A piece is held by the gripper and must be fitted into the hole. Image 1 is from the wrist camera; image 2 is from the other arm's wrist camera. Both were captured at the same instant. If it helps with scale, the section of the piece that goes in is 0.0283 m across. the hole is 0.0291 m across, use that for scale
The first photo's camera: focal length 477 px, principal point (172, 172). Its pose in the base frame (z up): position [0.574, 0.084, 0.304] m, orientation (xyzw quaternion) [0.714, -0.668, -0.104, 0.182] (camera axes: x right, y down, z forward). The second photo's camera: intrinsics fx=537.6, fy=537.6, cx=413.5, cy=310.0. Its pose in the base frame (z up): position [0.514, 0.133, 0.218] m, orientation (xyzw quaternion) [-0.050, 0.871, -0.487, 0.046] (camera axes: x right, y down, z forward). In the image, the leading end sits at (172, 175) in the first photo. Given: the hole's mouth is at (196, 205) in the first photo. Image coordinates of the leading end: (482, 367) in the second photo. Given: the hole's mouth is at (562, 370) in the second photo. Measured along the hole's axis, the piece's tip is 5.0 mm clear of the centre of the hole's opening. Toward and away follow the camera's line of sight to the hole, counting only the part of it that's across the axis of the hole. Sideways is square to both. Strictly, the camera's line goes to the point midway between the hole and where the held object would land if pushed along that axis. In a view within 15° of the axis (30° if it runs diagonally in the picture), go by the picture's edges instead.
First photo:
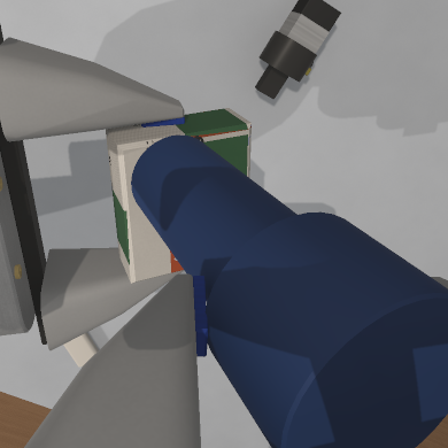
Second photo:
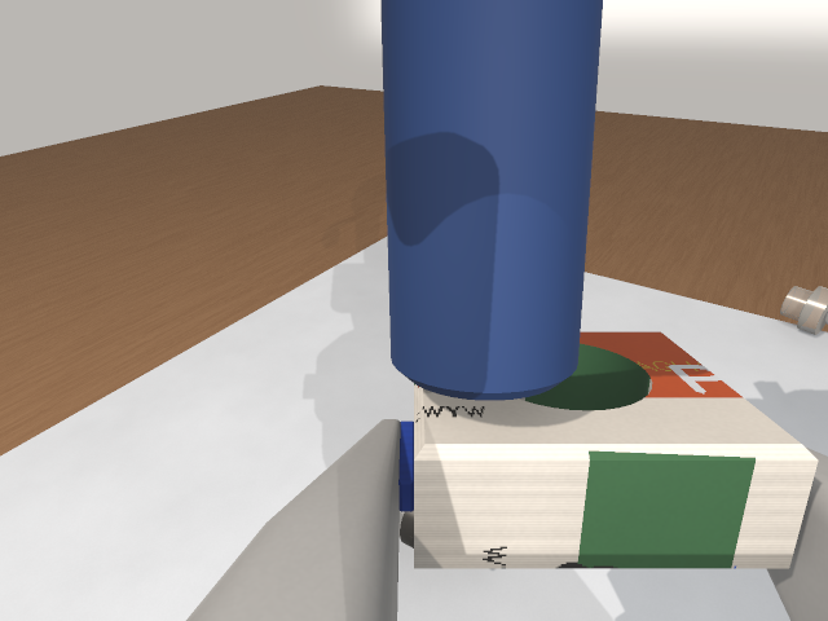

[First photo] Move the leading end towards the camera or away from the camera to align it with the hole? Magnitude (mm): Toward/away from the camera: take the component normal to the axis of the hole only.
Away, 18 mm

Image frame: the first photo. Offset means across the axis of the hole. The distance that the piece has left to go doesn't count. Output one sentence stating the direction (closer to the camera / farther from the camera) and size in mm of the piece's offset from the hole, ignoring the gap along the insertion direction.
The piece is 18 mm closer to the camera.

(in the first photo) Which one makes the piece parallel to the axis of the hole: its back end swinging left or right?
Left

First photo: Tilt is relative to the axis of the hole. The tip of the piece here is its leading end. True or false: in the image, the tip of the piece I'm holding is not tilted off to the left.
False

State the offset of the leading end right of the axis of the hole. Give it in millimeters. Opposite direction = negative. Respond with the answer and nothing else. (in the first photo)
0

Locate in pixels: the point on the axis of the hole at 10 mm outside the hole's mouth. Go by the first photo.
(207, 219)

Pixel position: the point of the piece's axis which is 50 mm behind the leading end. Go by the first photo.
(253, 259)

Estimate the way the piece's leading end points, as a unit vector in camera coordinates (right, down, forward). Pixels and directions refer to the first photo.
[-0.37, -0.37, 0.85]

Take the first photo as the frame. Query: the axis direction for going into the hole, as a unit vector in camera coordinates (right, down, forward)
[-0.32, -0.40, 0.86]

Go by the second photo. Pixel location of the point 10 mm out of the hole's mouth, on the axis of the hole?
(567, 316)

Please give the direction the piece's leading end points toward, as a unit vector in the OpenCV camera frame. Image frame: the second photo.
[0.02, 0.96, 0.26]

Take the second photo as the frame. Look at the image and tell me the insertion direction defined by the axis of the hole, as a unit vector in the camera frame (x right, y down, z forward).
[0.00, 0.95, 0.31]

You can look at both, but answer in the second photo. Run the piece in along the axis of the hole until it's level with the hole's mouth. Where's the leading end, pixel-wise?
(481, 396)

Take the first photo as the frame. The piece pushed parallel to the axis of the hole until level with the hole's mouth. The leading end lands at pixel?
(167, 169)

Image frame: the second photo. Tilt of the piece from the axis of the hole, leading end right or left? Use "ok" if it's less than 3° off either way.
ok

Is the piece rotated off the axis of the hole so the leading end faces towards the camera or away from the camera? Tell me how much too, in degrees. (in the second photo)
Towards, 2°

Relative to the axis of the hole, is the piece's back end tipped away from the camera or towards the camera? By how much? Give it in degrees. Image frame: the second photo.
Away, 2°
